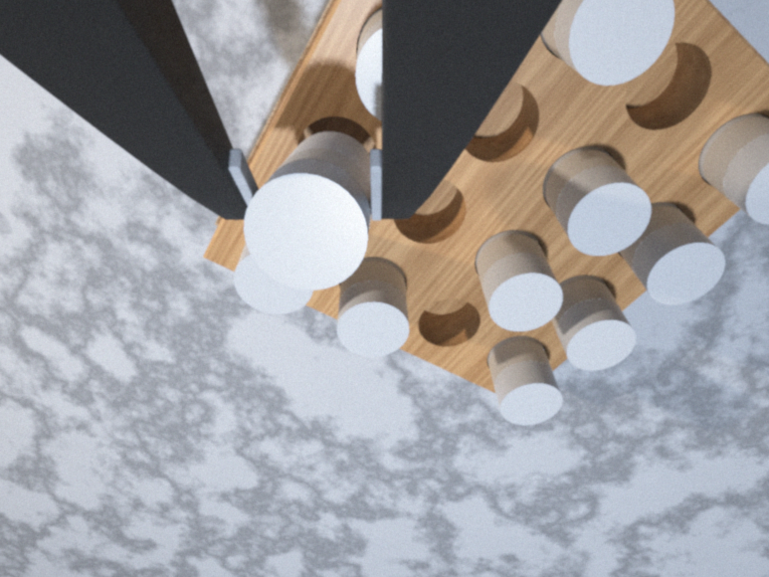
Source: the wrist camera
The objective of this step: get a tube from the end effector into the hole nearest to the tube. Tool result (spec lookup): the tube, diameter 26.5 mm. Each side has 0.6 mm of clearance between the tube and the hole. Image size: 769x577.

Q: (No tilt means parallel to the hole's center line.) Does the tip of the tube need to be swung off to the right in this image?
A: No.
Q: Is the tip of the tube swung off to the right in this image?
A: Yes.
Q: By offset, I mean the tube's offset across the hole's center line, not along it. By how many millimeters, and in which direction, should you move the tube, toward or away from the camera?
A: 3.3 mm away from the camera
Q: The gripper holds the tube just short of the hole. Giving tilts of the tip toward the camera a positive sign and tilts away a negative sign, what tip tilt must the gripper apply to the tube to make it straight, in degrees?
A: +10°
